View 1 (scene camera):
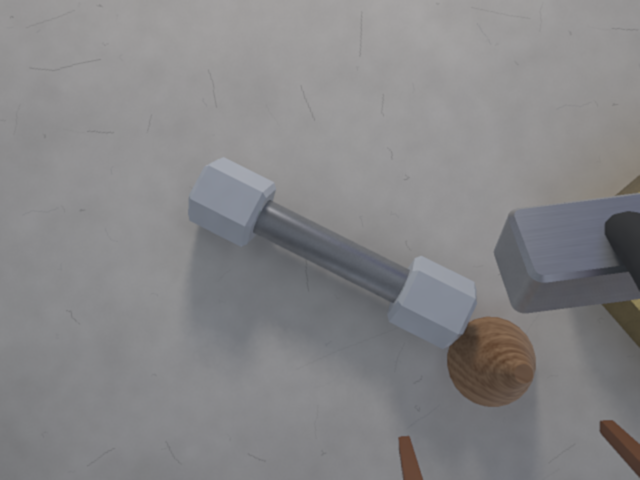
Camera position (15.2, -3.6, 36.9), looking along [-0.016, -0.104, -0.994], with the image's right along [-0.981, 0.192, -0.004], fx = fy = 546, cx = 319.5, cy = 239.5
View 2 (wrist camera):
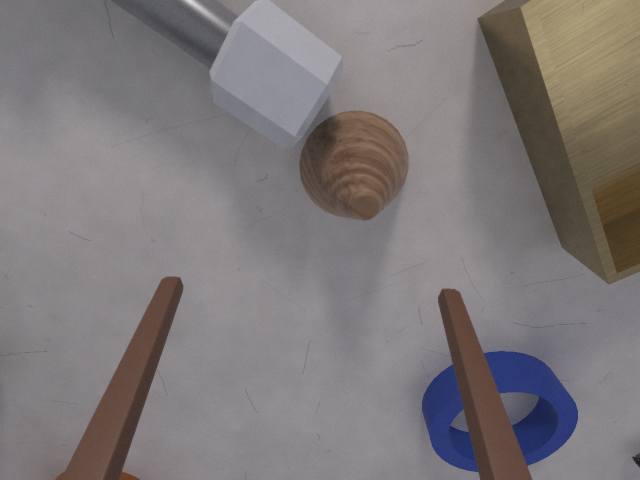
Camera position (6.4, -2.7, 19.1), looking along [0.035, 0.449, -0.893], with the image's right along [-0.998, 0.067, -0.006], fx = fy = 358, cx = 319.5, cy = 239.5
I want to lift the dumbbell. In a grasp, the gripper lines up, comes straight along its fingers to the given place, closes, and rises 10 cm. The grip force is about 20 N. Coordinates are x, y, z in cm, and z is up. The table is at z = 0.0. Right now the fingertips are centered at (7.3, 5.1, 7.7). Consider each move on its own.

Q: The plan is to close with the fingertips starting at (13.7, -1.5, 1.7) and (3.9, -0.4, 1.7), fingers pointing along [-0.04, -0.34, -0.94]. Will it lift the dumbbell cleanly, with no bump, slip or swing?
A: No

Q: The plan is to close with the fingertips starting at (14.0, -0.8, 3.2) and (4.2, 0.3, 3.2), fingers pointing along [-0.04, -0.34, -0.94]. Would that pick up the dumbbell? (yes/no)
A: no

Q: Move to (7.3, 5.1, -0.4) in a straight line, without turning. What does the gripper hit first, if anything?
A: The table

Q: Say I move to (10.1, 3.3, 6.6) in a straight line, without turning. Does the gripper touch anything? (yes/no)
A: no

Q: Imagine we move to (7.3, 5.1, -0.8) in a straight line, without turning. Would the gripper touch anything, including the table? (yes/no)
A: yes
